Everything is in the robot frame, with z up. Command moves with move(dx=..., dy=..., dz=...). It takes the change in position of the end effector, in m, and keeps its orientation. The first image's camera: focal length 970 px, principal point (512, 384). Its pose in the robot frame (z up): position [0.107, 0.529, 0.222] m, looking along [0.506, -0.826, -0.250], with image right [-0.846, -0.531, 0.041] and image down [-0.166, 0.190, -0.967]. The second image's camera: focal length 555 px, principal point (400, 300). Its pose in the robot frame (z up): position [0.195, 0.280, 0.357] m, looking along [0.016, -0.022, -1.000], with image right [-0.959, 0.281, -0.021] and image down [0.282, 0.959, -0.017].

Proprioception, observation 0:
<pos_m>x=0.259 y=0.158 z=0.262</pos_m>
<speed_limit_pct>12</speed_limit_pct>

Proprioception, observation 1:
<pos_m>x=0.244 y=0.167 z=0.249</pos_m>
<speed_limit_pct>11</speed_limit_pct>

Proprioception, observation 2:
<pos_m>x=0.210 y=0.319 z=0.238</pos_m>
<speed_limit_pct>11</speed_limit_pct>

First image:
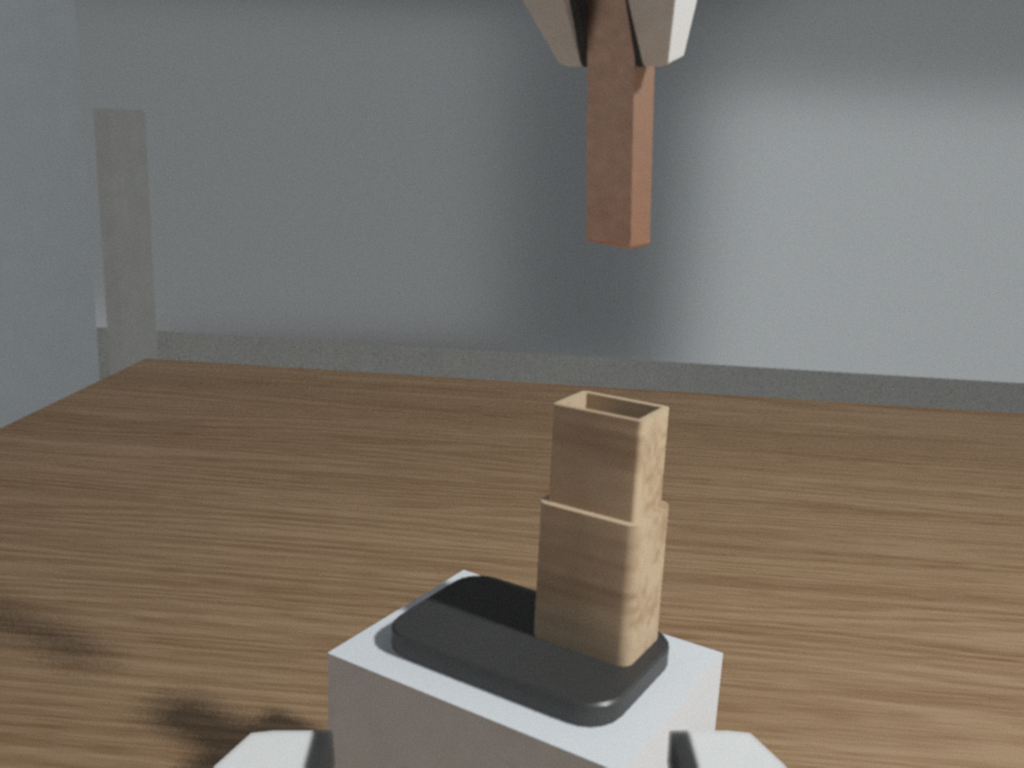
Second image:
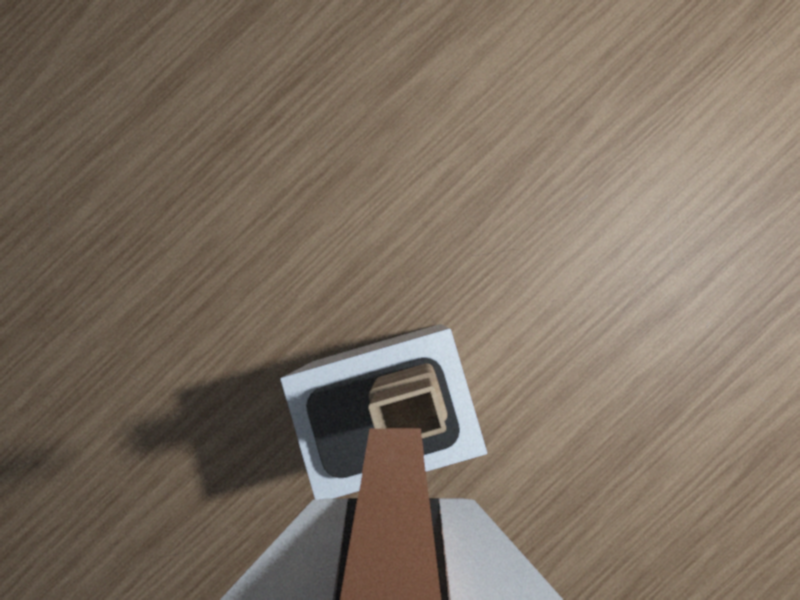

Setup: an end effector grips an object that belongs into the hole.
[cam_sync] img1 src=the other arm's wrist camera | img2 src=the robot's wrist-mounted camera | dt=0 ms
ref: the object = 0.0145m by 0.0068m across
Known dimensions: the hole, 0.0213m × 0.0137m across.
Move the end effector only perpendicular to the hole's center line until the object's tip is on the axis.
move(dx=-0.003, dy=0.003, dz=0.000)
